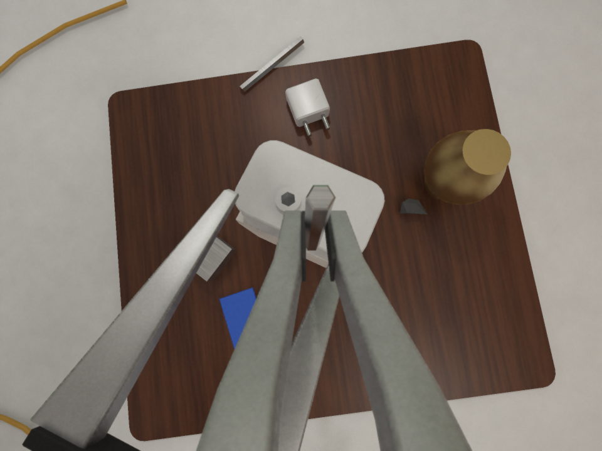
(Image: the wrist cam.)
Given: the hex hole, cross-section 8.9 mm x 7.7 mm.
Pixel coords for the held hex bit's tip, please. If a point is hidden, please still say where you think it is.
(311, 243)
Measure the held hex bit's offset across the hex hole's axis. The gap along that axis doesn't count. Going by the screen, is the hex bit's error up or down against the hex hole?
The error is down on the screen.
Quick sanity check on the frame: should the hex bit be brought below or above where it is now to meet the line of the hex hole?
Above
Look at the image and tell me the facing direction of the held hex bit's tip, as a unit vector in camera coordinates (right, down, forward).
[0.00, 0.20, 0.98]
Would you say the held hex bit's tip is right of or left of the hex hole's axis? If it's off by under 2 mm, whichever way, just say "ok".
Right
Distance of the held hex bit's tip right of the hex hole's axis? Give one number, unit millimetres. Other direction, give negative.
12.7
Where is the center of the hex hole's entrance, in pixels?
(288, 199)
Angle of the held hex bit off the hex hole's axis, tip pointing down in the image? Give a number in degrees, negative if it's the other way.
0
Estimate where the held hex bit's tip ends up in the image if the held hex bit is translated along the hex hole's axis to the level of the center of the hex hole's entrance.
(310, 249)
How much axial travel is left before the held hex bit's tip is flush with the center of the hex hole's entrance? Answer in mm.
20.7 mm
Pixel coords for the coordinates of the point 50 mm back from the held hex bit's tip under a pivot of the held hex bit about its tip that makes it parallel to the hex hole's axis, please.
(315, 222)
